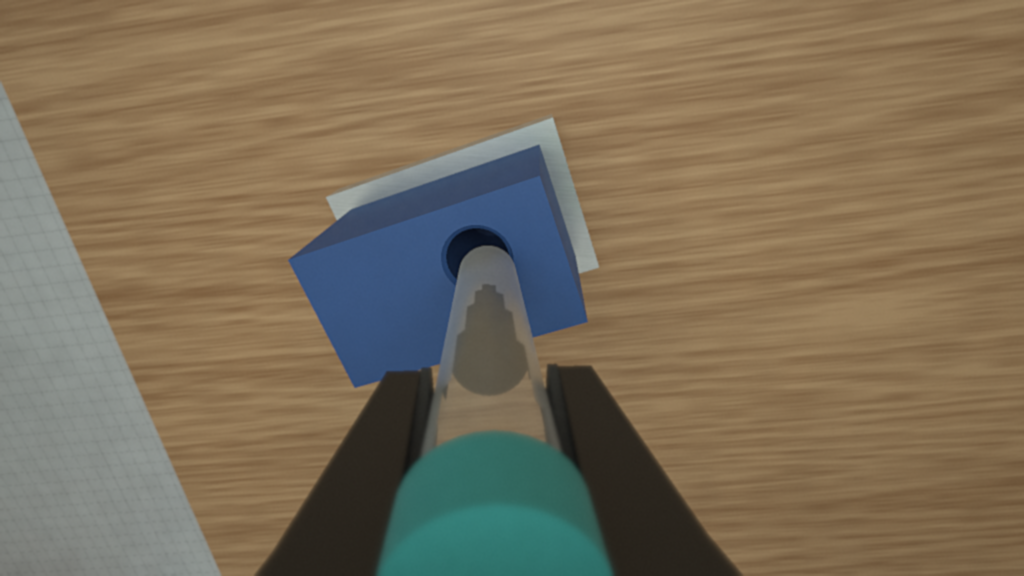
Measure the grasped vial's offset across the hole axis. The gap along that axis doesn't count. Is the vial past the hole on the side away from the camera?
Yes
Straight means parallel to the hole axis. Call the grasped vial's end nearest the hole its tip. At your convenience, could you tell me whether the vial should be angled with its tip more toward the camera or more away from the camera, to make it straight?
Toward
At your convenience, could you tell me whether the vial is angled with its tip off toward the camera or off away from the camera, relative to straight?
Away
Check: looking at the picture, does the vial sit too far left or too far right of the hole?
Too far right
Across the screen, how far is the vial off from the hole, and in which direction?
4 mm to the right
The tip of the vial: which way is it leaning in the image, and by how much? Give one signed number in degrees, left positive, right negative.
3°
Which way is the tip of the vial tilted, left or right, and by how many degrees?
Left, 3 degrees
